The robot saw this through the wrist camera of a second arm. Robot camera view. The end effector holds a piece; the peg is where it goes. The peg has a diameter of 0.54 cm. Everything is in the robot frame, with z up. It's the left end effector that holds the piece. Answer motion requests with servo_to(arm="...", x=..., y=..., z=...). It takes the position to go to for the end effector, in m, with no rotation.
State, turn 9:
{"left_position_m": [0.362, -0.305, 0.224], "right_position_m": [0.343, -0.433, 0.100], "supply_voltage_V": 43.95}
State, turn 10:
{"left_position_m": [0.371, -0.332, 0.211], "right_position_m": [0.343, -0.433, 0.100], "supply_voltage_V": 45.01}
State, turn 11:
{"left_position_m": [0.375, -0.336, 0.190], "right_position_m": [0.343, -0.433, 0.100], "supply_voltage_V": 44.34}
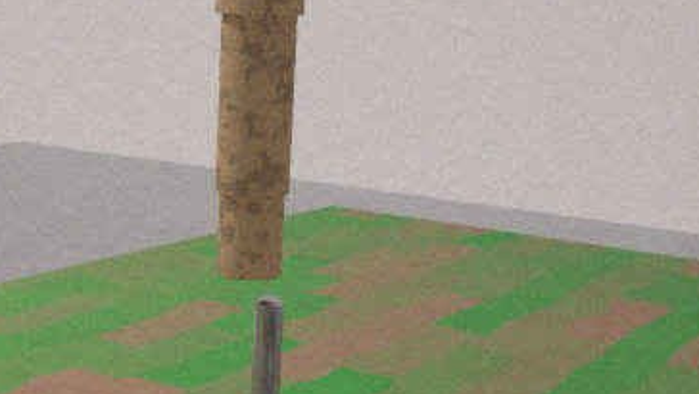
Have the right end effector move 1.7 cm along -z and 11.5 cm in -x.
servo_to(arm="right", x=0.228, y=-0.433, z=0.083)

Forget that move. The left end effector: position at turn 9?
[0.362, -0.305, 0.224]
